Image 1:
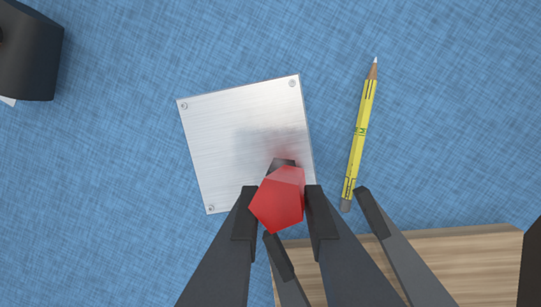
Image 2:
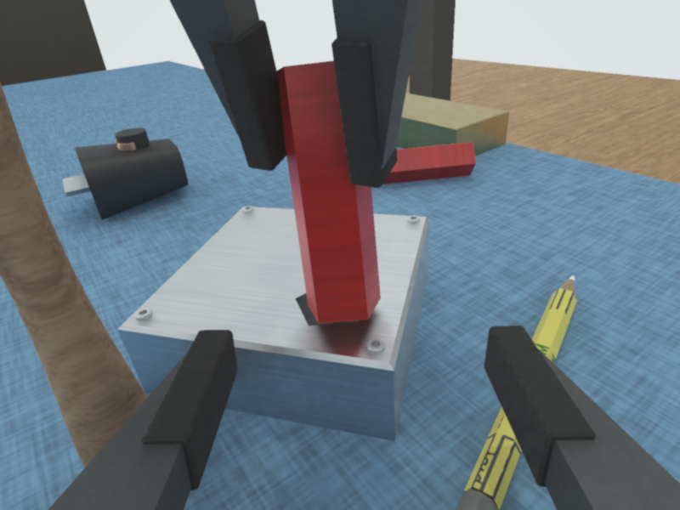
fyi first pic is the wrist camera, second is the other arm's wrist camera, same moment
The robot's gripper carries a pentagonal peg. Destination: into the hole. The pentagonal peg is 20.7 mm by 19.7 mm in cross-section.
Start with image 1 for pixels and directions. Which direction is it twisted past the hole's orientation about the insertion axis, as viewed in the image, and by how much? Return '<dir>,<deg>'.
clockwise,3

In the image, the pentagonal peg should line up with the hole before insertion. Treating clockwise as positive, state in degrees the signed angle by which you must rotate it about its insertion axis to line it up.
-3°

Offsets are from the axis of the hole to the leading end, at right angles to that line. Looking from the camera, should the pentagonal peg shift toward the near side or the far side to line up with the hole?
Near side

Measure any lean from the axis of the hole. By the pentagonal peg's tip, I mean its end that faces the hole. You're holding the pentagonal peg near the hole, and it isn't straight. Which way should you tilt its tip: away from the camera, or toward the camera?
toward

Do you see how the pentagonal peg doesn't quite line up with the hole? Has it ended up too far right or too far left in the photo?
It's ended up too far right.

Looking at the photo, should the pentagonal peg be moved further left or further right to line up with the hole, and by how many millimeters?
Further left, 5.5 mm

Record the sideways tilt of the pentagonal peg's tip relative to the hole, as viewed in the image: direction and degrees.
Right, 7°

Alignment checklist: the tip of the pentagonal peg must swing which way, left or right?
left
